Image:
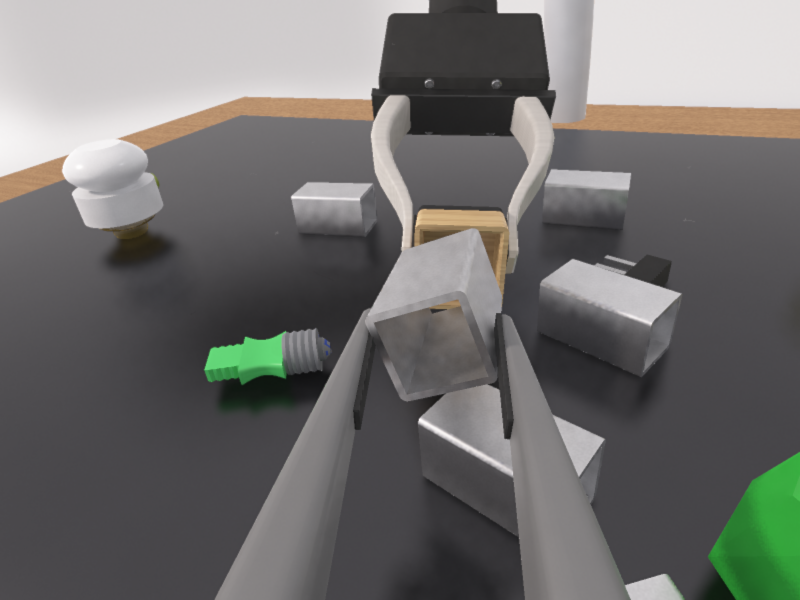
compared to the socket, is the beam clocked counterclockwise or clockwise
counterclockwise
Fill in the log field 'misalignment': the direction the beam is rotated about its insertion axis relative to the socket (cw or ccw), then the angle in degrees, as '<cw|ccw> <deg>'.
ccw 23
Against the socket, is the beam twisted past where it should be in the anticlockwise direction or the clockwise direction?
anticlockwise
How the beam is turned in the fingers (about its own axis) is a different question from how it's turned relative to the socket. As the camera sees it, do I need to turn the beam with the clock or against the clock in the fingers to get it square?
with
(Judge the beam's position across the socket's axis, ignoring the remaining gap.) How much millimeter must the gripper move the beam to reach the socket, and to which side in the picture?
3 mm to the right
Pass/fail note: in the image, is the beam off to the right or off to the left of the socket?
Off to the left
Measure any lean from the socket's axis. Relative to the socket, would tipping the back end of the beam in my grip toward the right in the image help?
Yes
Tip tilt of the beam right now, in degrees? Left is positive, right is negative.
-7°
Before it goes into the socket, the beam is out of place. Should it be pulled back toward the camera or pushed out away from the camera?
Pushed out
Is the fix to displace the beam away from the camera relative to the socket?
Yes
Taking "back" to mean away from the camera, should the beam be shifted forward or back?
back
